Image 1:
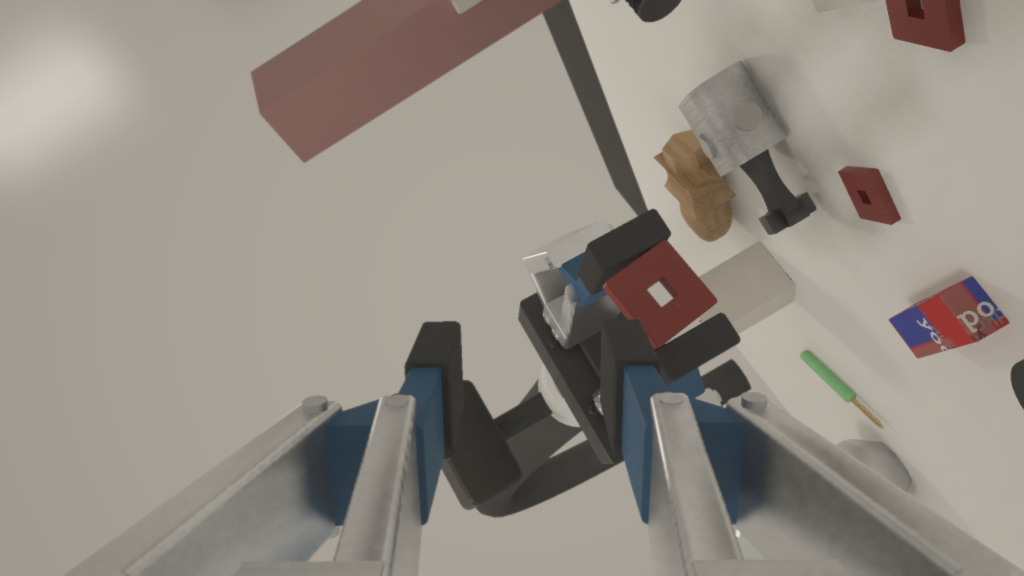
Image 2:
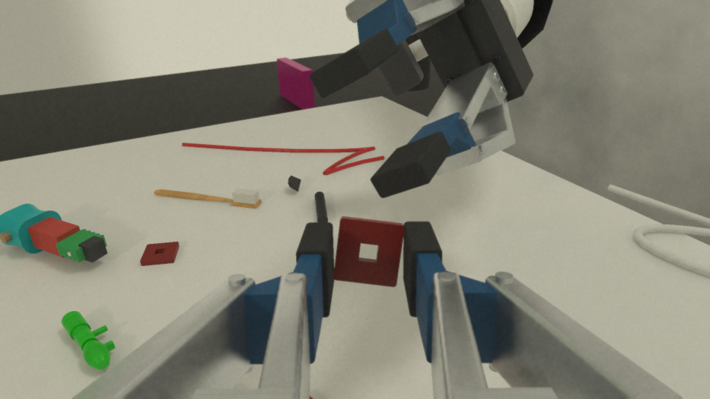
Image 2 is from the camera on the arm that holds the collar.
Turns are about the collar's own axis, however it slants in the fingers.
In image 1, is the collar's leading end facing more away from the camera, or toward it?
toward

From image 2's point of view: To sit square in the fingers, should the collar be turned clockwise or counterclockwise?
counterclockwise
